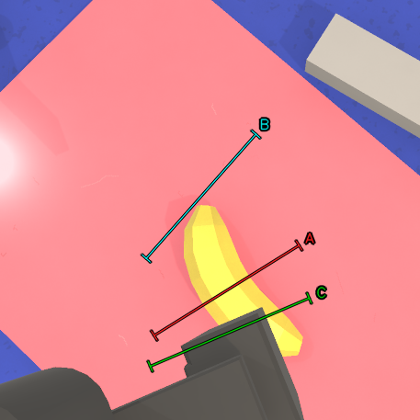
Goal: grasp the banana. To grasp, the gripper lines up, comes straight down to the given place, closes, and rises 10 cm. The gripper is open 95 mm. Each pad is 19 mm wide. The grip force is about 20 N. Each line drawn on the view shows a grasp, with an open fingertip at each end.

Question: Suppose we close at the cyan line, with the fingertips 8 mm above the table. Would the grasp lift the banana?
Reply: No.
